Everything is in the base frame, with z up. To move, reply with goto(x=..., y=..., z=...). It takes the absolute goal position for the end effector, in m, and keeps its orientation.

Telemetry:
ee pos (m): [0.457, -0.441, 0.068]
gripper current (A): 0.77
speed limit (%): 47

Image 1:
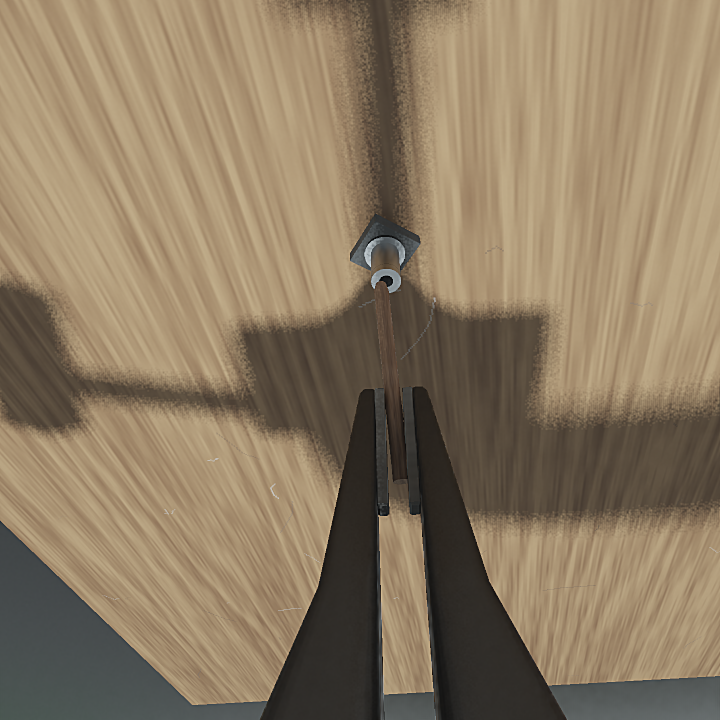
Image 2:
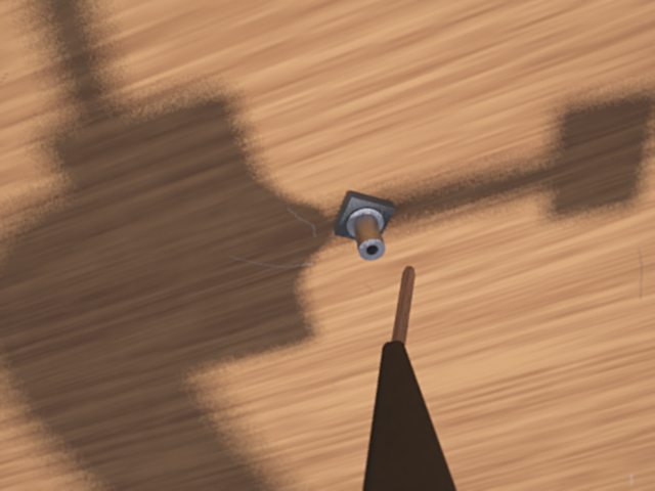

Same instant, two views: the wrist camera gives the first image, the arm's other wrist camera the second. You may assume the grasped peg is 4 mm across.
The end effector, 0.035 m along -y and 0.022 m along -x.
goto(x=0.435, y=-0.476, z=0.068)
